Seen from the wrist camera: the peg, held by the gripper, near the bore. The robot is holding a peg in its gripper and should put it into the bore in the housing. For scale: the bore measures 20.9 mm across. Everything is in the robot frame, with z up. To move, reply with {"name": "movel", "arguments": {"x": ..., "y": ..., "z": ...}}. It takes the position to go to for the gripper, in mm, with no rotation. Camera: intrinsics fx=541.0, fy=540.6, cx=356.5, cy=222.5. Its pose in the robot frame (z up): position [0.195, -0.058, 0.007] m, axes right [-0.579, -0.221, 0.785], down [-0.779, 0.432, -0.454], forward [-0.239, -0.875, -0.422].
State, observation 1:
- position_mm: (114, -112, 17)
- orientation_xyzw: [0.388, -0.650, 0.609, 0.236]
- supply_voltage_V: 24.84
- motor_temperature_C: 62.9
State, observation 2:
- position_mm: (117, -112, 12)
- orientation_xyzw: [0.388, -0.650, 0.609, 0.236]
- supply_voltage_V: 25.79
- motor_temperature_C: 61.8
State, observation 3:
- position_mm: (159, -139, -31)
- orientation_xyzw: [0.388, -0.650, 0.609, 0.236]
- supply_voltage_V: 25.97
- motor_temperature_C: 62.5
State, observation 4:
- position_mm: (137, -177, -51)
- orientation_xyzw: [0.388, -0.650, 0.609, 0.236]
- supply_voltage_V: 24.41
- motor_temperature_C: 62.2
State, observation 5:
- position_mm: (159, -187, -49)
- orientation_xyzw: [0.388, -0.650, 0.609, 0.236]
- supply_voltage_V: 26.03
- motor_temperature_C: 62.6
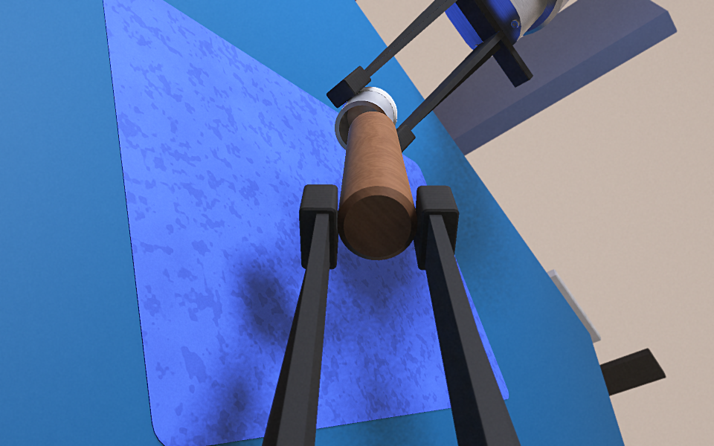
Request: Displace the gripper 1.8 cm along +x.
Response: {"name": "movel", "arguments": {"x": 177, "y": -187, "z": -49}}
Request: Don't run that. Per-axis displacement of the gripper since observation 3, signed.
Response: (0, -48, -18)
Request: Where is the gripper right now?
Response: (159, -187, -49)
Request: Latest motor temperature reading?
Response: 62.6 C
